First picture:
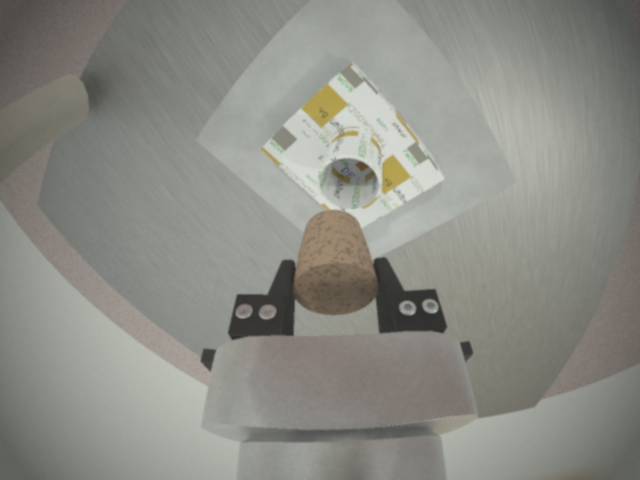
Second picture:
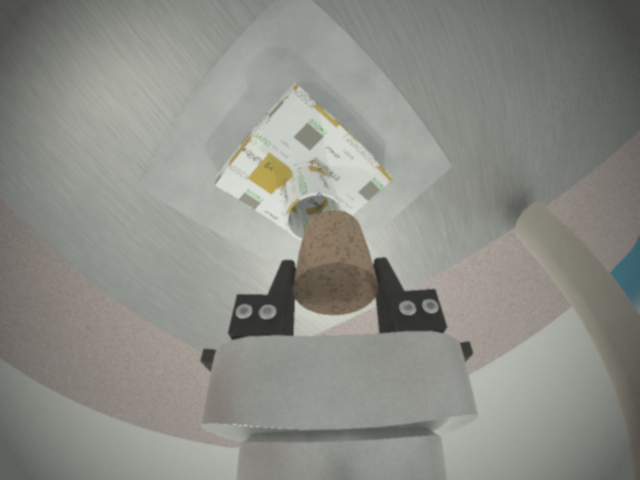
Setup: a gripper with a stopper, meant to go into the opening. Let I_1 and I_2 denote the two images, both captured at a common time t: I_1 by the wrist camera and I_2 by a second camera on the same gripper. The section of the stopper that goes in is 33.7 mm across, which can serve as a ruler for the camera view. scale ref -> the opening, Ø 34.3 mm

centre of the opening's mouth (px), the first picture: [348, 184]
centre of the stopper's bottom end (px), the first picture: [332, 232]
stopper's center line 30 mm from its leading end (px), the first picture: [335, 276]
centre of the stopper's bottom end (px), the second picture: [332, 232]
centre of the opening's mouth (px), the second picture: [315, 218]
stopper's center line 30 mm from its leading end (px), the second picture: [335, 277]
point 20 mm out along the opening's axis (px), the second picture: [321, 239]
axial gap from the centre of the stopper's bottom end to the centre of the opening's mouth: 30 mm
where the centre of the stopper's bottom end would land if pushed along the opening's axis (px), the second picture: [322, 202]
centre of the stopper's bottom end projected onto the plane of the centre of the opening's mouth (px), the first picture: [340, 200]

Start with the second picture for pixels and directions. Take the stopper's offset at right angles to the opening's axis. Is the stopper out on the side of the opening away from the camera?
No

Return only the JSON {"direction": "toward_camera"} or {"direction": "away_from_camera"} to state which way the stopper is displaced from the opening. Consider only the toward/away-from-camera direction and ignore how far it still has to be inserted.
{"direction": "toward_camera"}

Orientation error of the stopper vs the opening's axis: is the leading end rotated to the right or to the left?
right

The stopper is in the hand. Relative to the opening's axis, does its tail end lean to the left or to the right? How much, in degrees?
left, 11°

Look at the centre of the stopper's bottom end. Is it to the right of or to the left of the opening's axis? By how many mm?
right, 7 mm

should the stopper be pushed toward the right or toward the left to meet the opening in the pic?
toward the left

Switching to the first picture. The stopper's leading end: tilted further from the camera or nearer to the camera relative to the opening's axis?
further

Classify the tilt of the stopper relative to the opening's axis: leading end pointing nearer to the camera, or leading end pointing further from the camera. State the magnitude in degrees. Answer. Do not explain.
further, 3°

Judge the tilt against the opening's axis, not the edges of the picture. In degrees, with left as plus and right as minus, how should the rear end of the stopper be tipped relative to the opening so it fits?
+10°

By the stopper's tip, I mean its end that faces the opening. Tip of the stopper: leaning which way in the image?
Left
